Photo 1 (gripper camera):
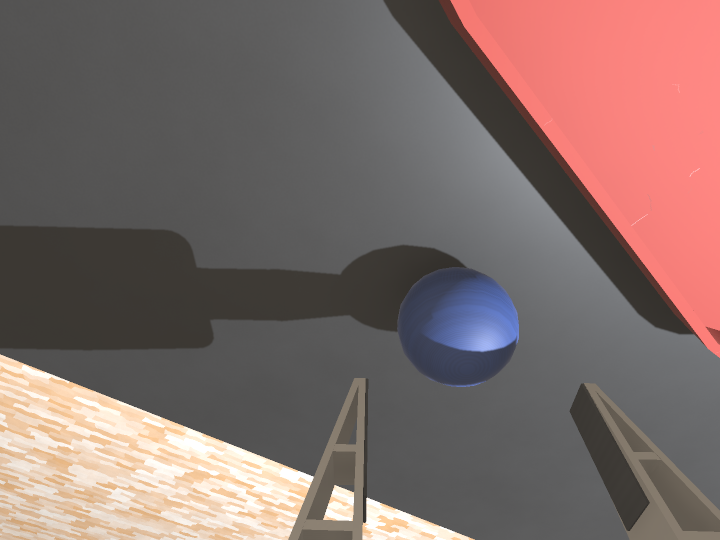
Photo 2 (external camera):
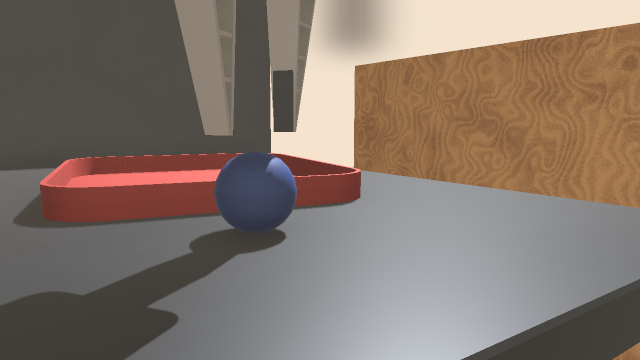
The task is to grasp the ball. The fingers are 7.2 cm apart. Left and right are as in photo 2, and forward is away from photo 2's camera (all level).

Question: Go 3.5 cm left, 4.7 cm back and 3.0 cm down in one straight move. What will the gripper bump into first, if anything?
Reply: The ball
